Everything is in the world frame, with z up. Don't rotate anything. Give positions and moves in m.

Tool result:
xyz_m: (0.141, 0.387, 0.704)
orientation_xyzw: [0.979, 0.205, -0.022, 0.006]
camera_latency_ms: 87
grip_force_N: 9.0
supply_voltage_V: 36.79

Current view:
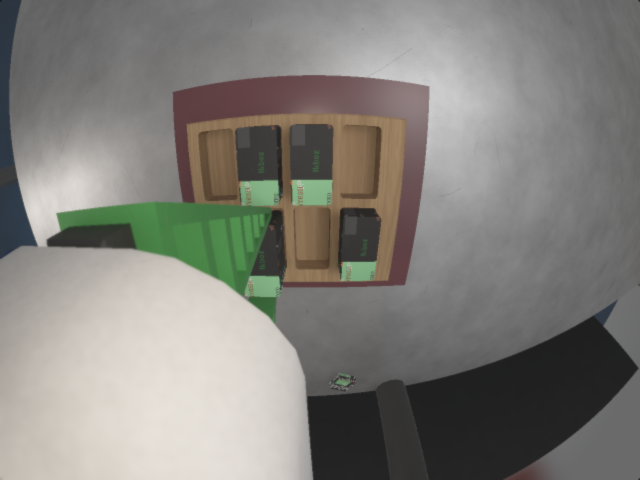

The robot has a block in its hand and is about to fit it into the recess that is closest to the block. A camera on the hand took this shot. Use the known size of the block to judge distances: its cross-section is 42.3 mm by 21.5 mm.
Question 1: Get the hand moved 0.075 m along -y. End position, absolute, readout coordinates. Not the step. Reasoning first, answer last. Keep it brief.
Now at (0.141, 0.387, 0.704)
Move by (0.000, -0.075, 0.000)
x: 0.141 + 0.000 = 0.141
y: 0.387 - 0.075 = 0.312
z: 0.704 + 0.000 = 0.704
Answer: (0.141, 0.312, 0.704)
